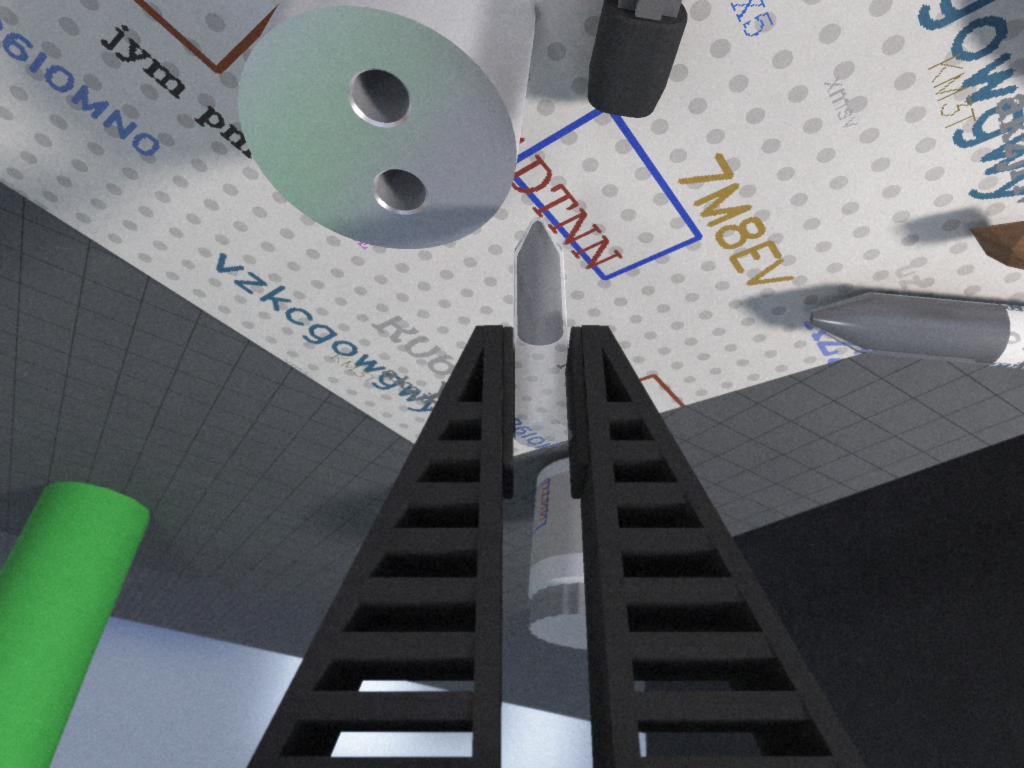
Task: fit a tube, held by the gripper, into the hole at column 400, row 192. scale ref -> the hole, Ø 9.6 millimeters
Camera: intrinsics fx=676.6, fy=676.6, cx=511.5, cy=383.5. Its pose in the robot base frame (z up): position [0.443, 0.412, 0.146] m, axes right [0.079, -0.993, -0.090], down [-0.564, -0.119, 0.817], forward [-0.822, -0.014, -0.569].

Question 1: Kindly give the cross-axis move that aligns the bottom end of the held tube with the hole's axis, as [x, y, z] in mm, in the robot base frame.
[-1.2, 26.2, 0.0]
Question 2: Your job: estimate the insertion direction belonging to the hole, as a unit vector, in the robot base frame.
[0.00, 0.00, -1.00]
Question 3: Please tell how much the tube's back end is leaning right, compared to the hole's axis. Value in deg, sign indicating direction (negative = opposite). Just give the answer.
6
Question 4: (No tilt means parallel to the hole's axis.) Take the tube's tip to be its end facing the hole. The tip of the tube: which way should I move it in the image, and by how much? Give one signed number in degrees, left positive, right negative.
-6°
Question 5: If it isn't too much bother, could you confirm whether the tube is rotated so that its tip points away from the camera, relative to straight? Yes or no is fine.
No
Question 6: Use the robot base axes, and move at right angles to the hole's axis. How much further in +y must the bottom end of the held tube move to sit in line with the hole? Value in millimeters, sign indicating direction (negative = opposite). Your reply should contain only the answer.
26.2
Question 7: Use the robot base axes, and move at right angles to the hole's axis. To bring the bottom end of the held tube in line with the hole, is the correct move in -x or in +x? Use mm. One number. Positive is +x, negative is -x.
-1.2
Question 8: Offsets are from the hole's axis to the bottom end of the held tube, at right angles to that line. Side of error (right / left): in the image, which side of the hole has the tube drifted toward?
Right
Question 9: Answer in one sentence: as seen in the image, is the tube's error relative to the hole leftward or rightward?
Its error is rightward.
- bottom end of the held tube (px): (537, 221)
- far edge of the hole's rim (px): (398, 211)
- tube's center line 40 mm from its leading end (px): (542, 414)
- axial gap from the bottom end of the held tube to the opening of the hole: 4.6 mm
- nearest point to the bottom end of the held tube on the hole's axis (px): (395, 208)
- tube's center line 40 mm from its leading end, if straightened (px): (519, 403)
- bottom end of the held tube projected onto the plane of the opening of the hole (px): (539, 204)
